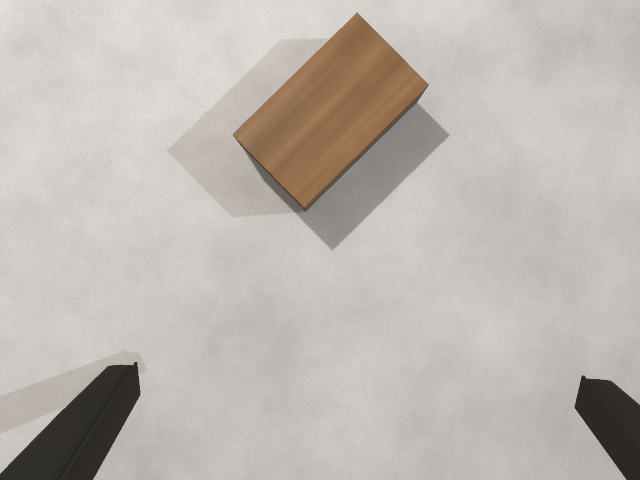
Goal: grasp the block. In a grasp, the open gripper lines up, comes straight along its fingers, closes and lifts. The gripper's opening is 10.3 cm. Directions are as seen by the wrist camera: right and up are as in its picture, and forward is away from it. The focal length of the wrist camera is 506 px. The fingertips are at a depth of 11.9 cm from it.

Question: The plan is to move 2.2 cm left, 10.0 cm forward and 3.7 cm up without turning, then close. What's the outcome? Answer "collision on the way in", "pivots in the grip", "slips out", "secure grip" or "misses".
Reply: misses

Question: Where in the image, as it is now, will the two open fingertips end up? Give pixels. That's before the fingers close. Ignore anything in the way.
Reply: [169, 230] and [407, 237]
